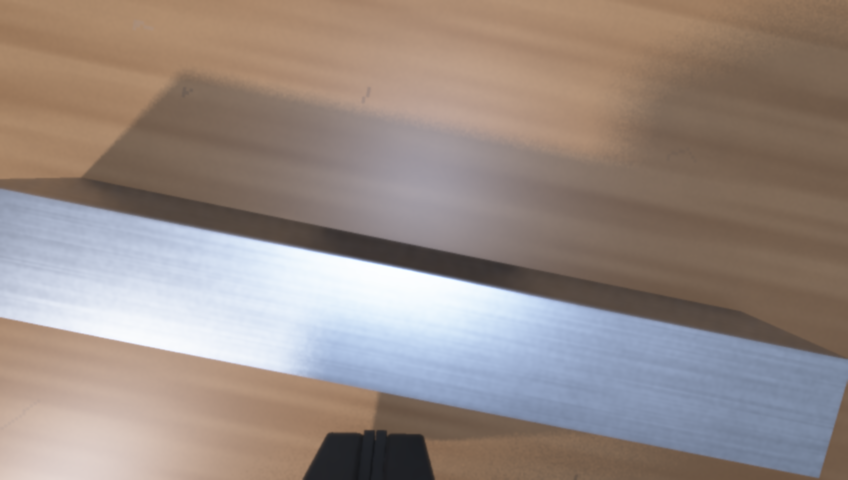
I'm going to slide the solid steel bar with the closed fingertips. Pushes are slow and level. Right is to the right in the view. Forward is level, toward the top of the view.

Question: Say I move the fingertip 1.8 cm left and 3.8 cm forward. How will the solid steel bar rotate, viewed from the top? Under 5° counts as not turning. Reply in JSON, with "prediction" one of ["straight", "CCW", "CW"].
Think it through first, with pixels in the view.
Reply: The push goes from (376, 457) to (271, 243).
In the view, it goes mostly up.
The center of mass is at (403, 308). Projected to the push's height, it's at (404, 302).
The push's line passes left of the center of mass.
Pushing up, left of the center of mass, turns it clockwise.
Answer: {"prediction": "CW"}
